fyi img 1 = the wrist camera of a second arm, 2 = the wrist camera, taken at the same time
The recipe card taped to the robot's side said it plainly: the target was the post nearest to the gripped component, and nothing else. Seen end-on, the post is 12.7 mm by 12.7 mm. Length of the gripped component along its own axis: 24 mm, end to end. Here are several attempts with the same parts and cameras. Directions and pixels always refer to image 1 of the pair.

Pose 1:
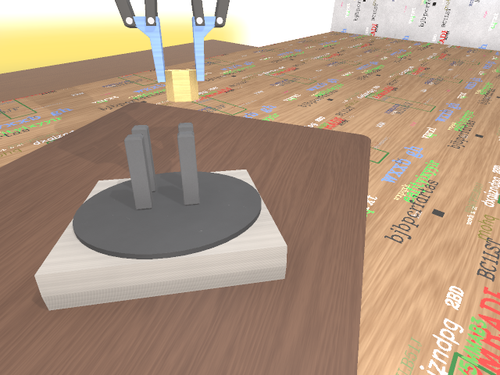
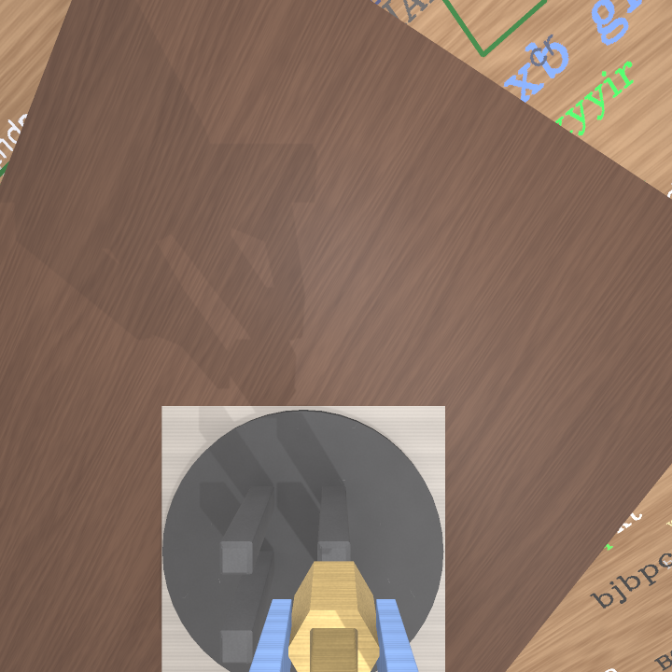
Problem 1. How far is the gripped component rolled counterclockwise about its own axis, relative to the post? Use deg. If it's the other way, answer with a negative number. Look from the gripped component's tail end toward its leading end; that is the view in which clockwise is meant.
0.0
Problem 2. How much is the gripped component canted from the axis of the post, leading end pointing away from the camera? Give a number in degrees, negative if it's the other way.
0.0
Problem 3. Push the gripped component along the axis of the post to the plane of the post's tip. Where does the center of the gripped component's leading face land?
(185,123)
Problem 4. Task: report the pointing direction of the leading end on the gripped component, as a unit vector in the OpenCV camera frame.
[0.02, 0.92, 0.40]

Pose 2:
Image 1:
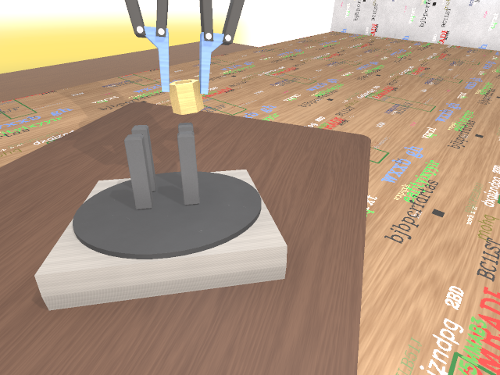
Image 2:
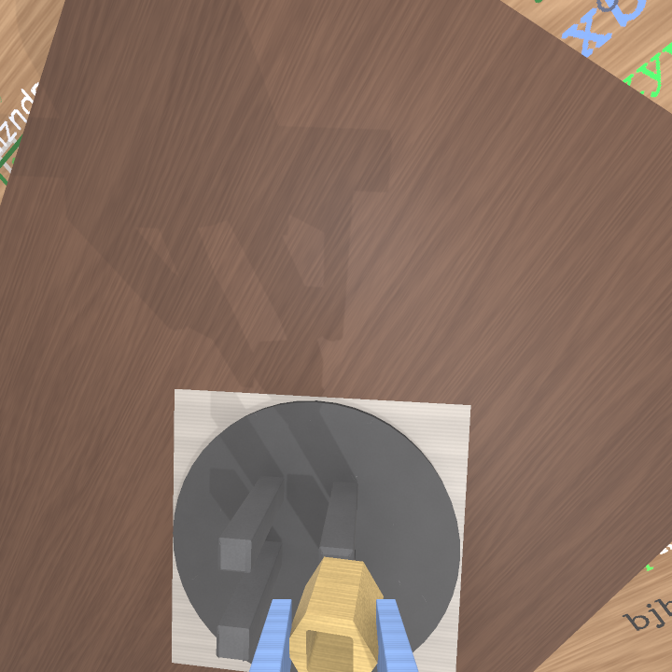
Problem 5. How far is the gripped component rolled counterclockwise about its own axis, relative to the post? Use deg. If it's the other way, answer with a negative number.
2.2
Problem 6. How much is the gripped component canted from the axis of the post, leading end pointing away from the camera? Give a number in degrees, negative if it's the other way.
3.7
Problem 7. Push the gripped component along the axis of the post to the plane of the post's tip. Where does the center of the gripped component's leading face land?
(189,123)
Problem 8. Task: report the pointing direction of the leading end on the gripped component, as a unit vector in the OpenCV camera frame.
[0.10, 0.88, 0.47]

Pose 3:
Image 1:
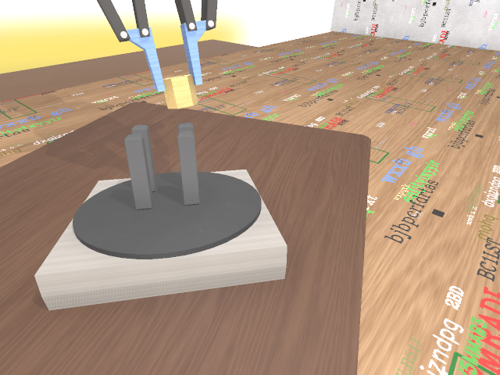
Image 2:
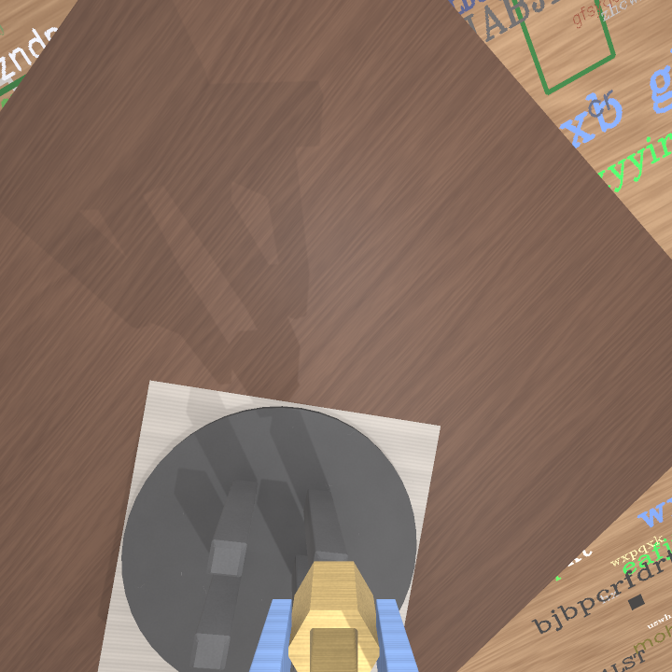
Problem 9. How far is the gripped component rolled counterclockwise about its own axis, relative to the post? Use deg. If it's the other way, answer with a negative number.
10.2
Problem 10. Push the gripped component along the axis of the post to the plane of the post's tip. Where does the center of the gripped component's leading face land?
(184,123)
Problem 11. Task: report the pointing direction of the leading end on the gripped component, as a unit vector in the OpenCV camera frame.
[0.14, 0.90, 0.41]
